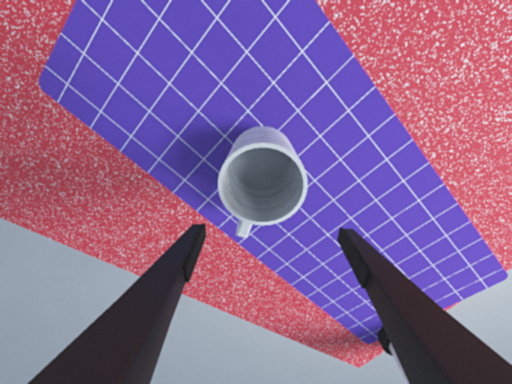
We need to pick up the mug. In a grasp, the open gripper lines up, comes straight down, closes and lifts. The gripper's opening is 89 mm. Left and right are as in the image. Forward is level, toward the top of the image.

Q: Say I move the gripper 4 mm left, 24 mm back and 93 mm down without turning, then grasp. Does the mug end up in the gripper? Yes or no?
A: Yes

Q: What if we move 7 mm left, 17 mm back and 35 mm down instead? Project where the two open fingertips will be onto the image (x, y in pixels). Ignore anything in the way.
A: [209, 222] and [313, 225]

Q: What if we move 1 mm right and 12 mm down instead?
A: [211, 219] and [333, 223]

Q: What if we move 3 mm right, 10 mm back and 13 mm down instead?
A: [215, 231] and [333, 234]

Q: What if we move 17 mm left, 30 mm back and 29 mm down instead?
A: [197, 238] and [300, 241]
